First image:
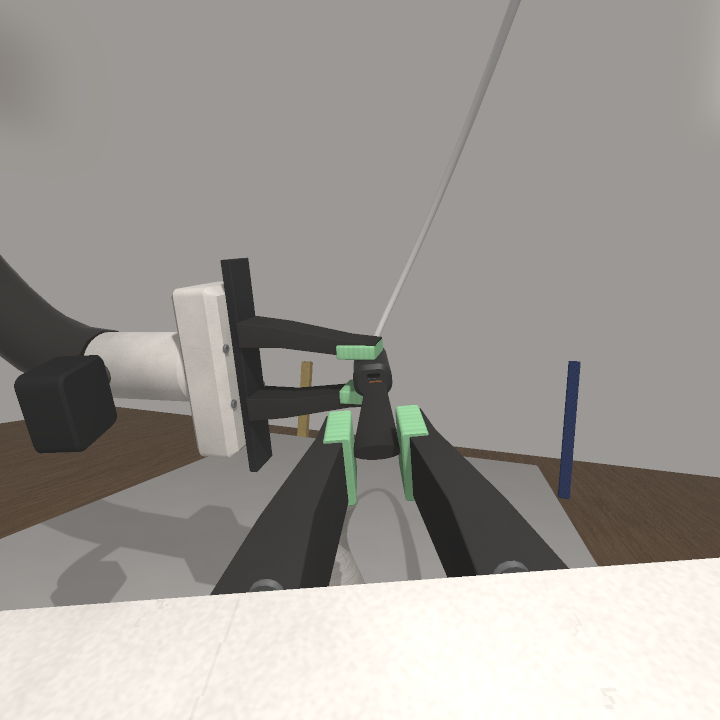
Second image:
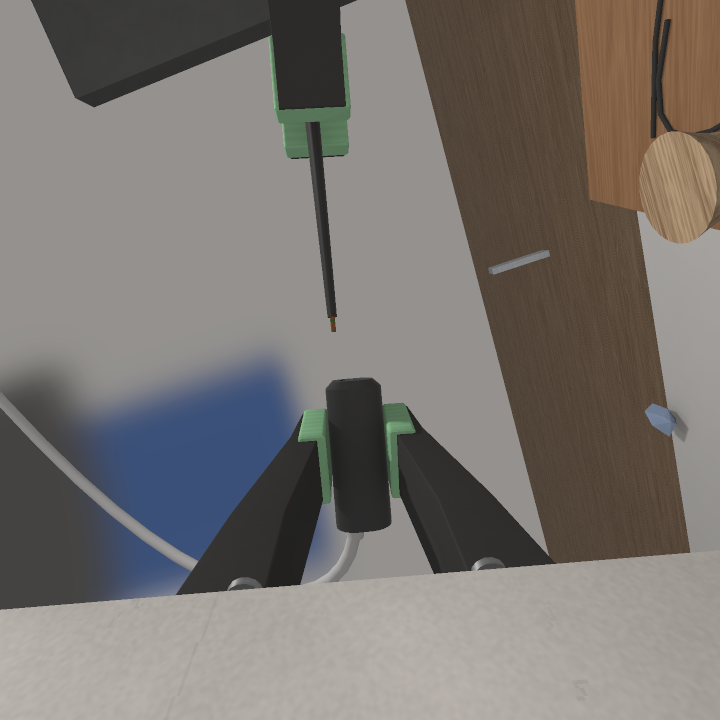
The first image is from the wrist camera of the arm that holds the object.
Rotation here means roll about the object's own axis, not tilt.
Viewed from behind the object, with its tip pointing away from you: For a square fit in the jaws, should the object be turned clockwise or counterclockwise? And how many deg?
0°
